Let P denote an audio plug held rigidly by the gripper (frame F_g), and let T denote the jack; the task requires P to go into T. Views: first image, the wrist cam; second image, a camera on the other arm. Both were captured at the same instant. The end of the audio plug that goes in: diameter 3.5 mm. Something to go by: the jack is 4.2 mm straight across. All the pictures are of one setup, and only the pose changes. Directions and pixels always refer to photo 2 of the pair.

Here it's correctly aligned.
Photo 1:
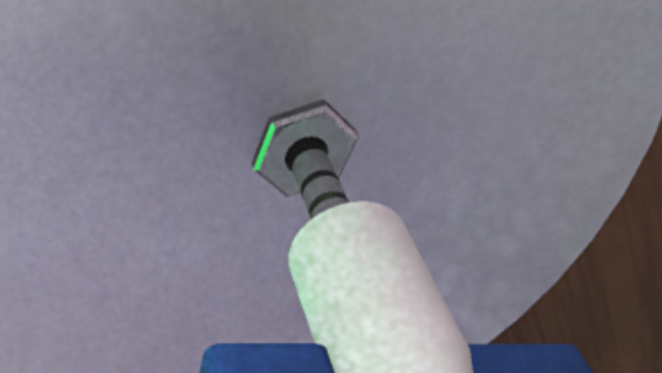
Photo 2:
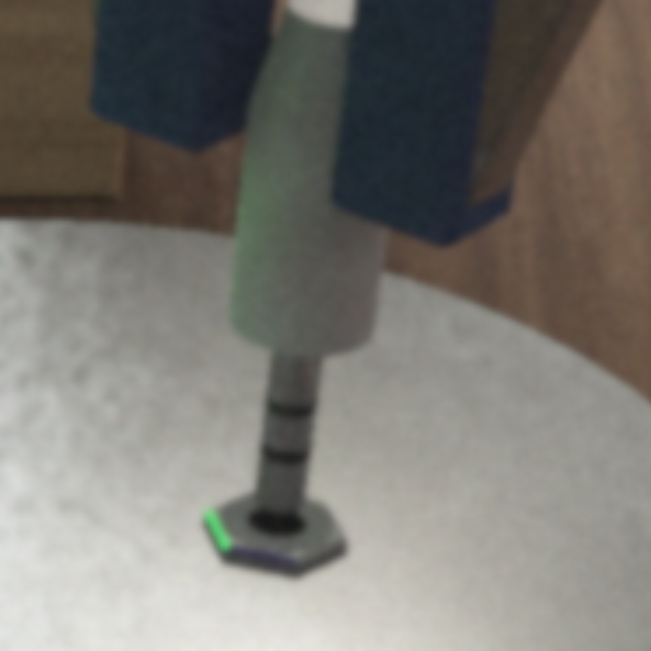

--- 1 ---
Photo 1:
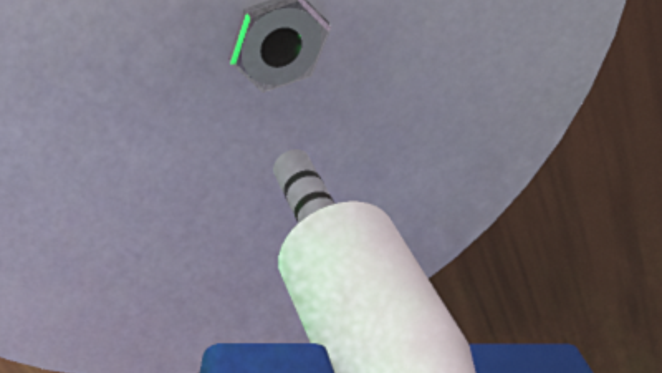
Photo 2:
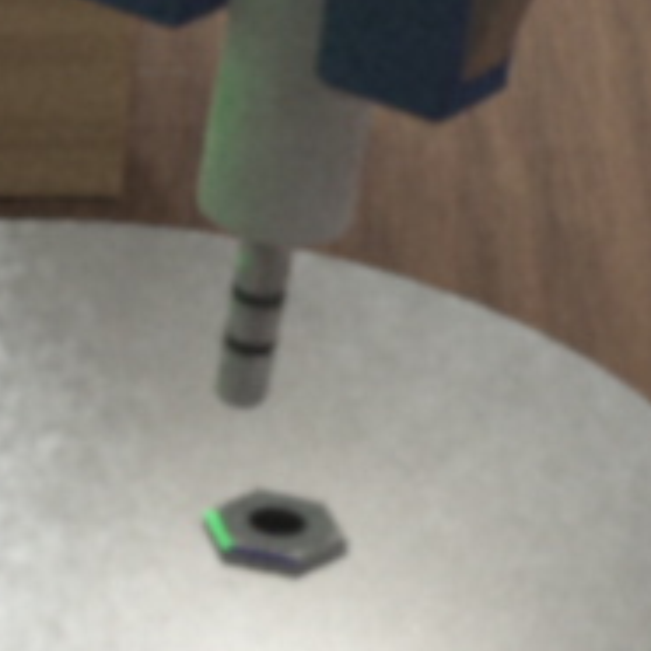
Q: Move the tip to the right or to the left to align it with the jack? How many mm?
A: right, 3 mm

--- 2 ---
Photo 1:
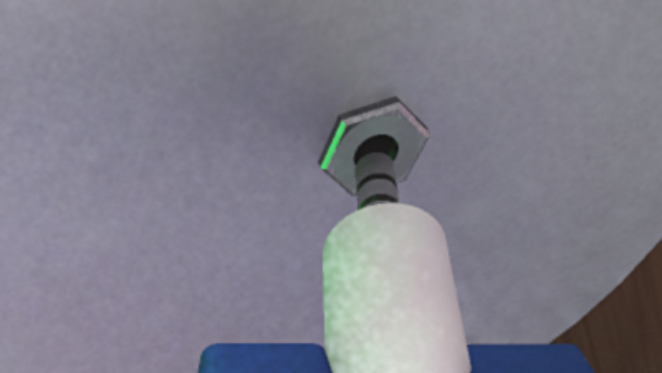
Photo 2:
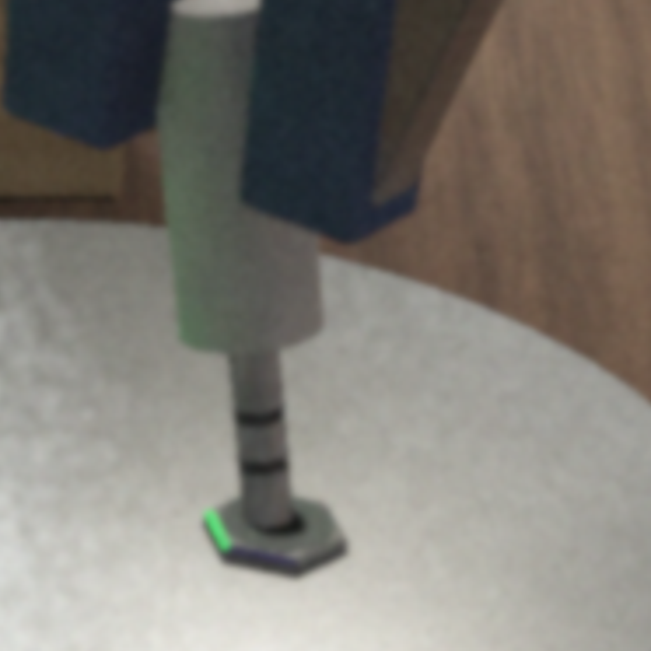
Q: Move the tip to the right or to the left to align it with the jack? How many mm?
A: right, 1 mm
